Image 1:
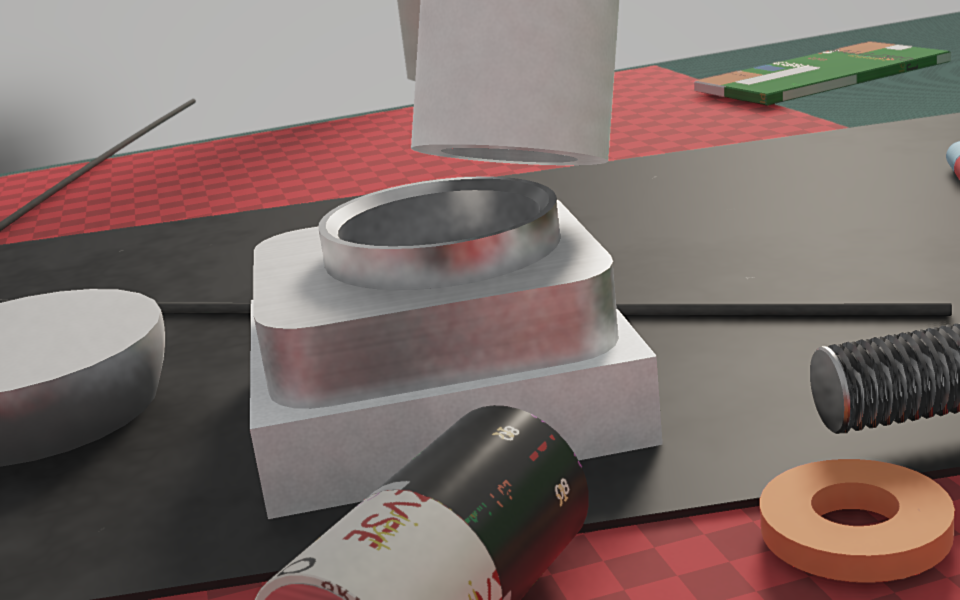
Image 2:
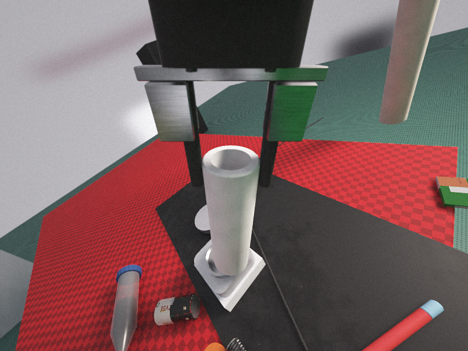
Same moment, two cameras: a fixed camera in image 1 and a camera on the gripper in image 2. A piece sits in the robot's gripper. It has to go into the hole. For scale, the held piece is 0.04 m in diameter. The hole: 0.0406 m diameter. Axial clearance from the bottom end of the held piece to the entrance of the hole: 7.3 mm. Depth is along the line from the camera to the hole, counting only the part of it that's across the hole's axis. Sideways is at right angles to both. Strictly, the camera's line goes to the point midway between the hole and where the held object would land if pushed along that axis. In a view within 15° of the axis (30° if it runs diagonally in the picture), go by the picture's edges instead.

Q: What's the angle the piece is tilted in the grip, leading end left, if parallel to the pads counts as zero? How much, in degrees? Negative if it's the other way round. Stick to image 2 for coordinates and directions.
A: 0

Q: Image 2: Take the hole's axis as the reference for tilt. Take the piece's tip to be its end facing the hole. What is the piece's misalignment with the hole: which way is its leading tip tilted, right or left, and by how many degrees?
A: Left, 17 degrees

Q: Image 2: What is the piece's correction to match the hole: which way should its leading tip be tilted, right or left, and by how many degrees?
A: Right, 17 degrees

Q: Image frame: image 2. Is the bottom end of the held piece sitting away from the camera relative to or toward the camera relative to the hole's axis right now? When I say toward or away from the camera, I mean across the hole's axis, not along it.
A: Toward

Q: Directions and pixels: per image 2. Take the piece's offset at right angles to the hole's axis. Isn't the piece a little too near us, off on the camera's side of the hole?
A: Yes

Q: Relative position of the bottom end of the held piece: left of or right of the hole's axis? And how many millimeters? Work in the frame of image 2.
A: Right, 6.5 mm

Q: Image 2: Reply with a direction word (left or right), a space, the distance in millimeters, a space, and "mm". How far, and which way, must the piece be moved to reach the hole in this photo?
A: left 6.5 mm
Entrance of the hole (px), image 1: (437, 209)
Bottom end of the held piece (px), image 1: (509, 155)
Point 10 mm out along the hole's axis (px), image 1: (430, 160)
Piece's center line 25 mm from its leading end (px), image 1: (517, 31)
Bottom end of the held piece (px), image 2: (230, 257)
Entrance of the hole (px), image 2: (221, 255)
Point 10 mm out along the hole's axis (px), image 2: (218, 251)
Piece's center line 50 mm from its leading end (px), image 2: (230, 232)
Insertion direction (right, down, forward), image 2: [0.36, 0.73, 0.58]
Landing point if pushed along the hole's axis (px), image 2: (233, 260)
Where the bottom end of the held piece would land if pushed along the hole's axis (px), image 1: (513, 190)
